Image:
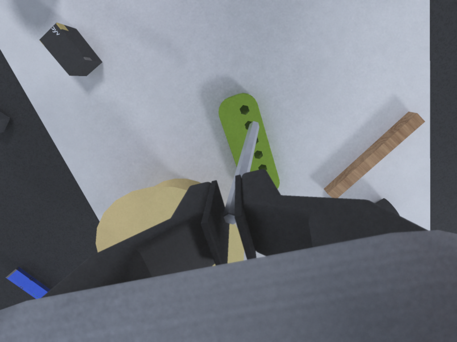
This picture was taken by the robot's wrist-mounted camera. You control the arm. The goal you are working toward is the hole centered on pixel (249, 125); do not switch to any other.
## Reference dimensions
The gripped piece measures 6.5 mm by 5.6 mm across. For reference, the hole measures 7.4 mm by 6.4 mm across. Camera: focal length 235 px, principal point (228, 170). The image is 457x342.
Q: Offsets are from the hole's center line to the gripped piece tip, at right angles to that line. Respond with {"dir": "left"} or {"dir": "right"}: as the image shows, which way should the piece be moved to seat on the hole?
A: {"dir": "left"}
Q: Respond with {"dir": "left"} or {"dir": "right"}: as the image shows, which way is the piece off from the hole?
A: {"dir": "right"}
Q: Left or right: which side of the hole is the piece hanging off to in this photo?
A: right
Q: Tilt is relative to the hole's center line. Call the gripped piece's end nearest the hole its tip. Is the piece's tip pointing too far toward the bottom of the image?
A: No
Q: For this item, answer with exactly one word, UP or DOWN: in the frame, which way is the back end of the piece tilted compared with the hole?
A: DOWN
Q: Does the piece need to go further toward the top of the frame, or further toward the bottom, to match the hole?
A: Further toward the bottom
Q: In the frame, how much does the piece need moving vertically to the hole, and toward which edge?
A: 4 mm, toward the bottom edge
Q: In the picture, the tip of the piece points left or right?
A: right
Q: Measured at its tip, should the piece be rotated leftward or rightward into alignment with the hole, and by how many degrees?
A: Leftward, 9.5°
